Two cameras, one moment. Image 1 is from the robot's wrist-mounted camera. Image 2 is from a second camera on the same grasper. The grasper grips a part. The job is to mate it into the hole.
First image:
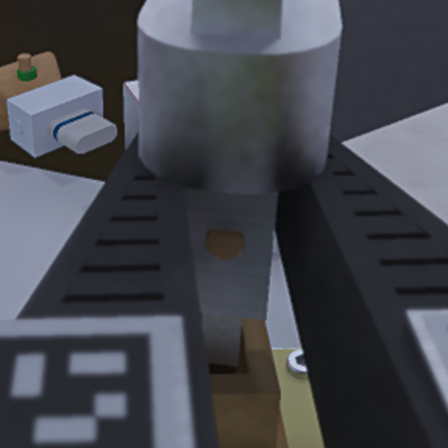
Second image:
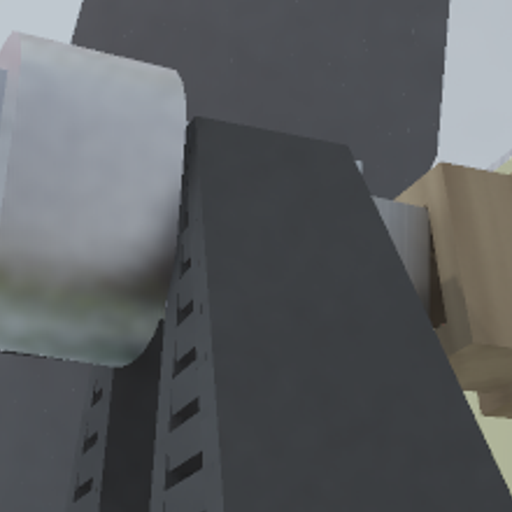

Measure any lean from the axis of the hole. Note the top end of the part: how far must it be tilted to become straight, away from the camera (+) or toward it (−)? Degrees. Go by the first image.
-2°
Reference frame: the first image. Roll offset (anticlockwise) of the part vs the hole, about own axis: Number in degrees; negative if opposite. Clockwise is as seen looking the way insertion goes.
-11
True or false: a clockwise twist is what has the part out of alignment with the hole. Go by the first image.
True
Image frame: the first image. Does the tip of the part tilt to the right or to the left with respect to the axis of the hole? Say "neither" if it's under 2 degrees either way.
neither
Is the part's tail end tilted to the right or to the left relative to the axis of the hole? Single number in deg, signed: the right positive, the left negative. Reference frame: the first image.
1
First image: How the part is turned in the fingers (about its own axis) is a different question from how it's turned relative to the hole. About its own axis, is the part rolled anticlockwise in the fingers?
No
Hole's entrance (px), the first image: (222, 337)
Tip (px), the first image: (222, 333)
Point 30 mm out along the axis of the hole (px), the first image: (230, 157)
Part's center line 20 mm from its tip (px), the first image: (229, 215)
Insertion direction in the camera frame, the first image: [0.02, 0.87, 0.49]
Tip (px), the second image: (416, 270)
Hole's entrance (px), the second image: (420, 272)
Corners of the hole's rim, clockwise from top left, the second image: (398, 228), (426, 207), (444, 320), (415, 338)
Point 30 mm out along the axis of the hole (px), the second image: (167, 233)
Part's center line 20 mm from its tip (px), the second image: (252, 238)
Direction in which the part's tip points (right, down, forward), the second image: [0.93, 0.19, 0.30]
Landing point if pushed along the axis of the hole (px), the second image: (420, 271)
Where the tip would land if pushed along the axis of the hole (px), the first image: (222, 336)
